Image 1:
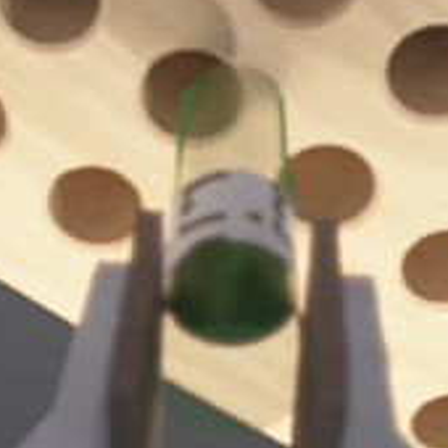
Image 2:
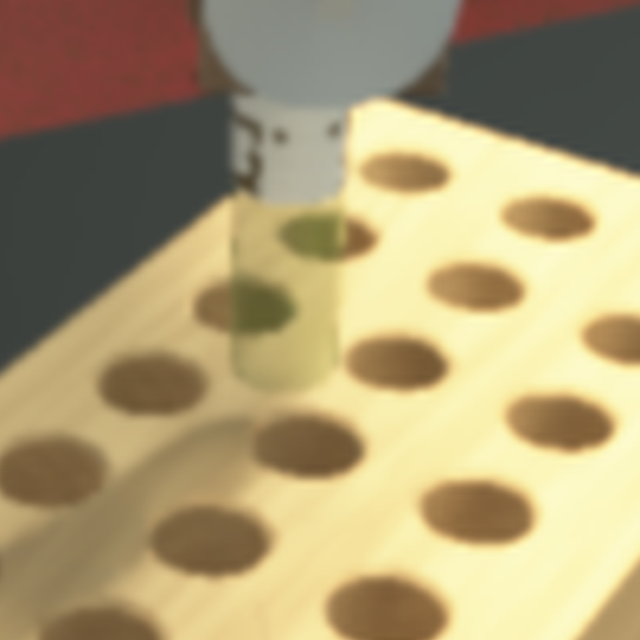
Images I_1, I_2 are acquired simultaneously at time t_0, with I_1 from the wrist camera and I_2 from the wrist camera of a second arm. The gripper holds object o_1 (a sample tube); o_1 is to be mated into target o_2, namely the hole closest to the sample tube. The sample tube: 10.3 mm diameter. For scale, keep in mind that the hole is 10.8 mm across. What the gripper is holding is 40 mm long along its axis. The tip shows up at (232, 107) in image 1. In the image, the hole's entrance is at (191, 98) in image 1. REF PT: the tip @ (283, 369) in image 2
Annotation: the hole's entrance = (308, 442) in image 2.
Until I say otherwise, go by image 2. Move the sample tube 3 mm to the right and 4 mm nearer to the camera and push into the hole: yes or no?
No. Tilt the sample tube's back end 2 deg to the right, pivoting on its tip. Then make that move, and push it straight in.
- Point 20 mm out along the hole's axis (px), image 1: (175, 210)
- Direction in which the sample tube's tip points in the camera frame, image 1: [0.00, -0.43, 0.90]
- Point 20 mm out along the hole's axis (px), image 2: (325, 260)
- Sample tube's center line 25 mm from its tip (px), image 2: (292, 128)
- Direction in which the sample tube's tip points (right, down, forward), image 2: [0.01, 0.80, 0.60]
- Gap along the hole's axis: 5 mm
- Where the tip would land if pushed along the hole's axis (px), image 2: (279, 416)
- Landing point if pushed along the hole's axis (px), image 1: (234, 80)
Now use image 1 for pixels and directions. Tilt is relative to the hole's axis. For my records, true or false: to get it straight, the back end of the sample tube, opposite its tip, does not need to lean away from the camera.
False
